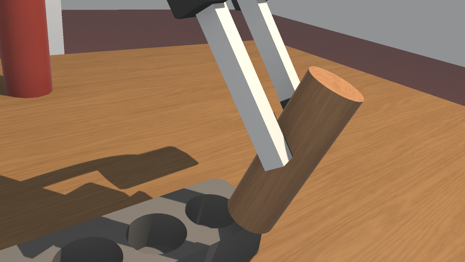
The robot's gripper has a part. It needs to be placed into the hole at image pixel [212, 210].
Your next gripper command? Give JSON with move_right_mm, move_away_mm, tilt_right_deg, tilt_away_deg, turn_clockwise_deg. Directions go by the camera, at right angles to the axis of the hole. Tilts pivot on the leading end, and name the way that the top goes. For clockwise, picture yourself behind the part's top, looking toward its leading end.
{"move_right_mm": -24.5, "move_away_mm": 10.4, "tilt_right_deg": -19, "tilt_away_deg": 3, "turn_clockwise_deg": 0}

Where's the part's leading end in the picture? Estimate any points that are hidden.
x=250, y=213

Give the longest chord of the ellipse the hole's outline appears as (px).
54

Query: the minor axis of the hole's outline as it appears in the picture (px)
34

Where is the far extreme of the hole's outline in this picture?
x=215, y=194

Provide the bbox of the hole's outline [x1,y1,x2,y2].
[184, 194, 238, 228]

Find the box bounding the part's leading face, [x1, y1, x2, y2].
[227, 194, 273, 233]

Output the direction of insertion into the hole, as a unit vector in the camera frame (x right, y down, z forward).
[-0.12, 0.90, 0.42]

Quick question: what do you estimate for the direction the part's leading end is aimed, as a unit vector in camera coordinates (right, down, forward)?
[-0.42, 0.78, 0.46]

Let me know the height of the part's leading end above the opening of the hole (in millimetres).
10

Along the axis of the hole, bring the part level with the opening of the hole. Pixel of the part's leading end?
x=248, y=226

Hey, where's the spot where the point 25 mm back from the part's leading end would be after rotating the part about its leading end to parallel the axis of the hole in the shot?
x=256, y=179
